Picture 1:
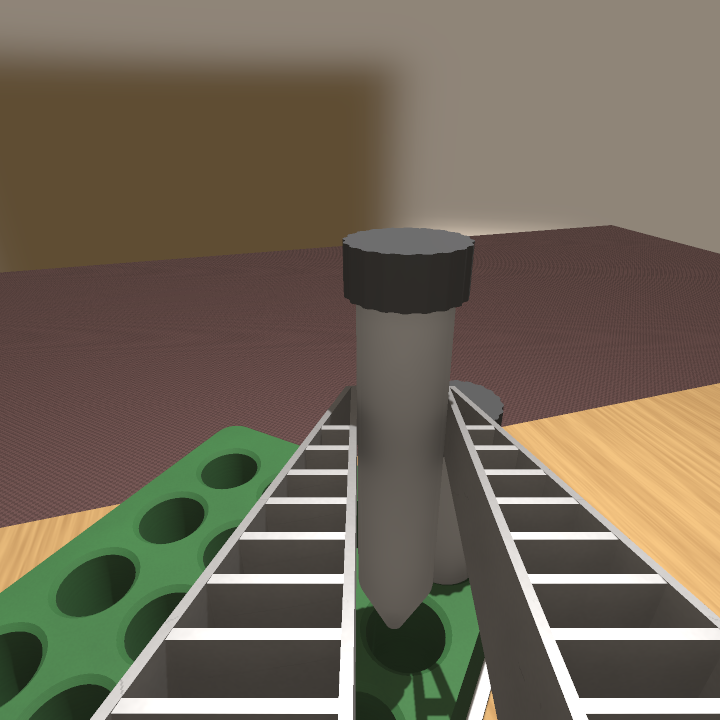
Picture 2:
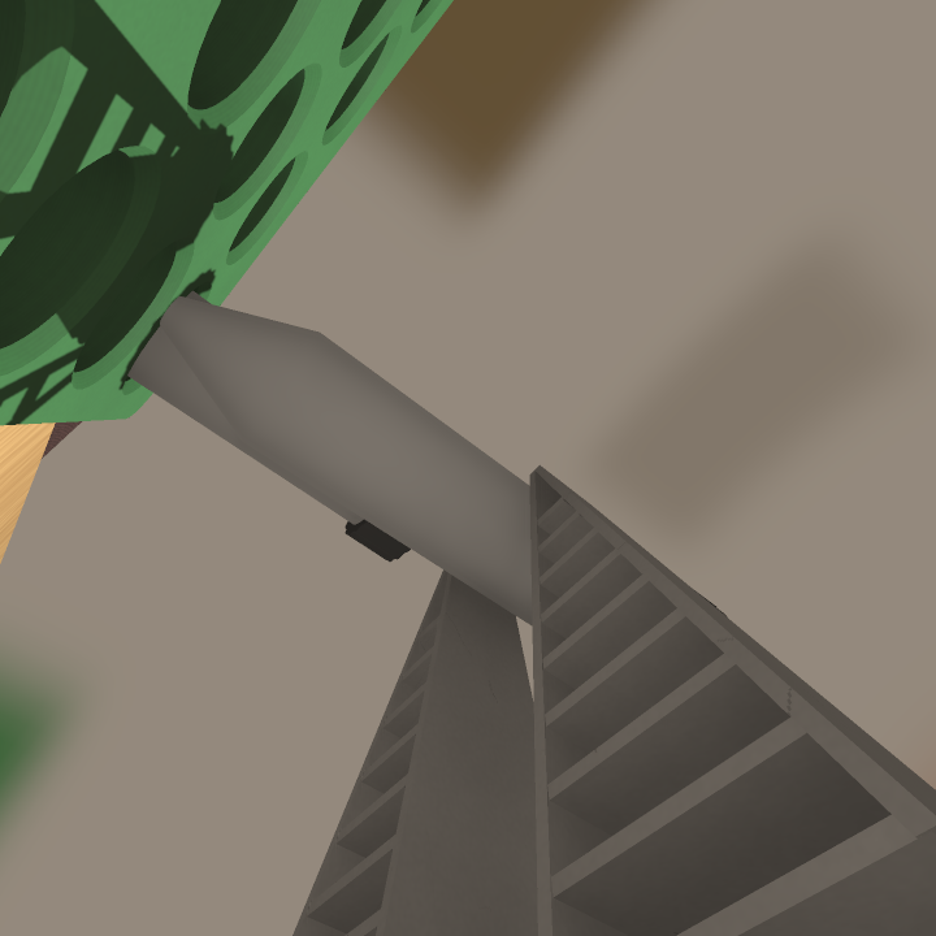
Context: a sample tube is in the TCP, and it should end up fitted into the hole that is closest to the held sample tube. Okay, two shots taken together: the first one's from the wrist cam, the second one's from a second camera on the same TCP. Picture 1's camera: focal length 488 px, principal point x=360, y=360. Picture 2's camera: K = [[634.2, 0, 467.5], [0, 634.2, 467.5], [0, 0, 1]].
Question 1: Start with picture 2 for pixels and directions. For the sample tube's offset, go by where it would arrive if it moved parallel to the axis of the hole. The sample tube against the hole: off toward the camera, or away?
toward the camera
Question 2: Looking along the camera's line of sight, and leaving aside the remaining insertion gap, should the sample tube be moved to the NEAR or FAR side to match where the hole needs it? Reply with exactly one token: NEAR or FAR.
FAR
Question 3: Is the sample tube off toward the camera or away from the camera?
toward the camera
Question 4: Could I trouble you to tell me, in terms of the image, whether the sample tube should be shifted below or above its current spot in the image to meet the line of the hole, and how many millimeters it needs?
Below, 3.7 mm
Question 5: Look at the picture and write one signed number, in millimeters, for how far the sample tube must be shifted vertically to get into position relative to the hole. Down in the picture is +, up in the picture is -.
+3.7 mm
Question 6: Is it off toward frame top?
Yes
